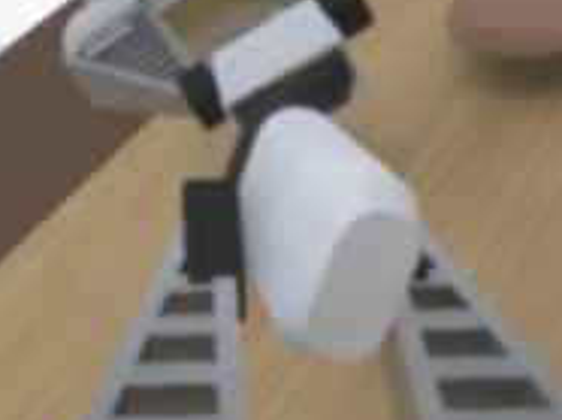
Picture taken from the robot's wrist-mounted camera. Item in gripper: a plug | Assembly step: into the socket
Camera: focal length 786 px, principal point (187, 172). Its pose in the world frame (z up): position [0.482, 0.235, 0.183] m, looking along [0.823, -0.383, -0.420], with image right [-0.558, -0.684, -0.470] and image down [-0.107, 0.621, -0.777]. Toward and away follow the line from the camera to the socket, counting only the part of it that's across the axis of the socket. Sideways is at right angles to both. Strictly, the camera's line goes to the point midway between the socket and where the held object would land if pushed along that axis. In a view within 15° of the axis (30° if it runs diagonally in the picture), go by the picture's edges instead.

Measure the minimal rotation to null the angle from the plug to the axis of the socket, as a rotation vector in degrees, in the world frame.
[-2, -3, -8]
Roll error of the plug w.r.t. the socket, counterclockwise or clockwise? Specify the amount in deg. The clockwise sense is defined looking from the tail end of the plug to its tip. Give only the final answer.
39 degrees counterclockwise
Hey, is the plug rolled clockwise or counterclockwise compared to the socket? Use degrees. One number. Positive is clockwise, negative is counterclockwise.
-39
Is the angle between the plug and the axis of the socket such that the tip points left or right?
Left
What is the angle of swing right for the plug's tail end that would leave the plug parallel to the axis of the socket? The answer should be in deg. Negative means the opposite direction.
-8
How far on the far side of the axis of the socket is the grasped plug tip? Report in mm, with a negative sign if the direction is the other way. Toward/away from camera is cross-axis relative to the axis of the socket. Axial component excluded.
2
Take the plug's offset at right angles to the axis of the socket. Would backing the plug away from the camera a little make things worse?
Yes
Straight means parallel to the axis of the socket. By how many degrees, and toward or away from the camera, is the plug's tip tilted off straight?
5 degrees, away from the camera.
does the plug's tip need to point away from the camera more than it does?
no
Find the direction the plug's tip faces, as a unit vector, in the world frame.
[0.88, -0.46, -0.09]
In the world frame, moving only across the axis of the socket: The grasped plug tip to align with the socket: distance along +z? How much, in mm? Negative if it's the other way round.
1
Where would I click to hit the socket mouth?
(298, 100)
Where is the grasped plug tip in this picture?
(260, 154)
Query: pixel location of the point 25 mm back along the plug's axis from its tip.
(296, 201)
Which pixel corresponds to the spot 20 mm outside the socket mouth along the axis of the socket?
(317, 140)
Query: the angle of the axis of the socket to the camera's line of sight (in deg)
23
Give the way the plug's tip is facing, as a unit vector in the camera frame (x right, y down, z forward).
[-0.13, -0.31, 0.94]
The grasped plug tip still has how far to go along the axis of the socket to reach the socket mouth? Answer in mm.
13 mm
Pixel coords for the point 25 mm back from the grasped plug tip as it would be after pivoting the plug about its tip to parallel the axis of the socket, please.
(281, 220)
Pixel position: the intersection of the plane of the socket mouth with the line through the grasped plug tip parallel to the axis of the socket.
(252, 126)
